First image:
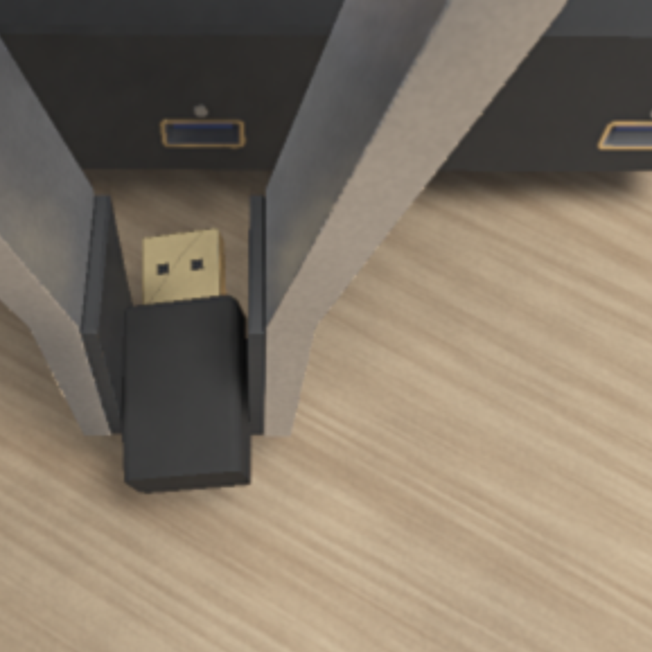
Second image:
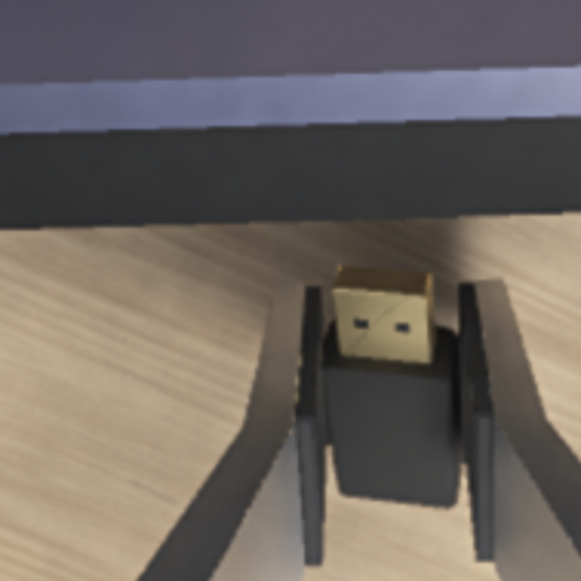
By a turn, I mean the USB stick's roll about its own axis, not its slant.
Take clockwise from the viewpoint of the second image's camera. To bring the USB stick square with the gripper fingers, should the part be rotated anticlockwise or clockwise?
anticlockwise

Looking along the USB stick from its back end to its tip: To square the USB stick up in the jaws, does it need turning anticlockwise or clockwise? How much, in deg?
clockwise, 11 degrees

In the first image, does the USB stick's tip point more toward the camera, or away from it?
away

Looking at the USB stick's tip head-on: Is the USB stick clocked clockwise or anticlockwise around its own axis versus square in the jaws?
clockwise

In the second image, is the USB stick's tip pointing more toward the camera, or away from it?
toward

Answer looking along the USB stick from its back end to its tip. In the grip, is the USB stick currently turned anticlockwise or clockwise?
anticlockwise
